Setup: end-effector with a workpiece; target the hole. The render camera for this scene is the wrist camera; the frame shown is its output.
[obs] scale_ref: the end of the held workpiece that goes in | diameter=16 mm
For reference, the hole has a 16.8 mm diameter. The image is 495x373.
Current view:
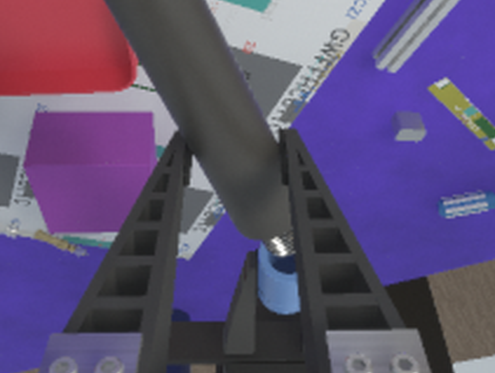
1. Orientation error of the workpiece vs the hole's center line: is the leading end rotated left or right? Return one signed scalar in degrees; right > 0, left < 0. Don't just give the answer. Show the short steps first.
Leading end at [284, 238]
50 mm back along its center line: [241, 159]
If it were straight, that would be at [292, 161]
The difference has a component of 50.8 px left
At about 3.2 px/mm, that's 50.8 / 3.2 = 15.9 mm
Its rear end leans asin(15.9 / 50) = 19° that way, so its leading end points right
Answer: 19
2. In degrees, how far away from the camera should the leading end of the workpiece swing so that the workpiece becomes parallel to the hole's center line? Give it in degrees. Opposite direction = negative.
1
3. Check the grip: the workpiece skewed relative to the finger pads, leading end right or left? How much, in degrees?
Right, 18°
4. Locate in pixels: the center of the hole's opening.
[288, 254]
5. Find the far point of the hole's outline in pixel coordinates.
[290, 235]
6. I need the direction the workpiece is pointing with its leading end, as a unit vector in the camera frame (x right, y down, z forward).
[0.33, 0.64, 0.70]
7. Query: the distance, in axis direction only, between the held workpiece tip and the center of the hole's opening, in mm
11.0 mm
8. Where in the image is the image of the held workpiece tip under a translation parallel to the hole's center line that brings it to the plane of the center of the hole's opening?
[283, 252]
